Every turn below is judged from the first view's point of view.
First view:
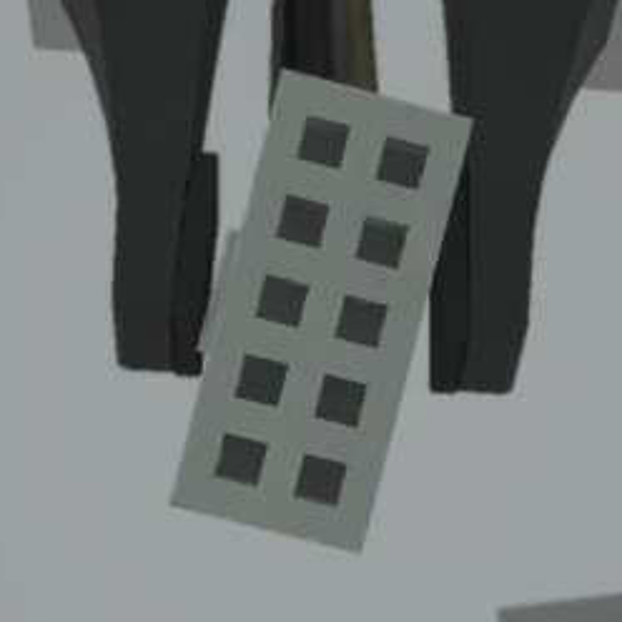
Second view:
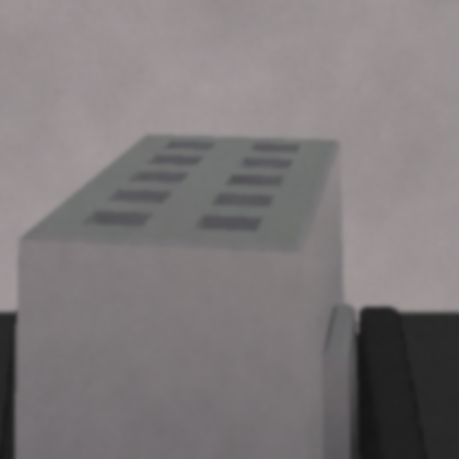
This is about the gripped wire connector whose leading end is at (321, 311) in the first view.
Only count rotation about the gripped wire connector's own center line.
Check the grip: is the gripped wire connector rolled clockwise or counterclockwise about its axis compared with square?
clockwise
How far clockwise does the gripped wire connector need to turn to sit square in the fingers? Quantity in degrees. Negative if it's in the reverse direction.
-11
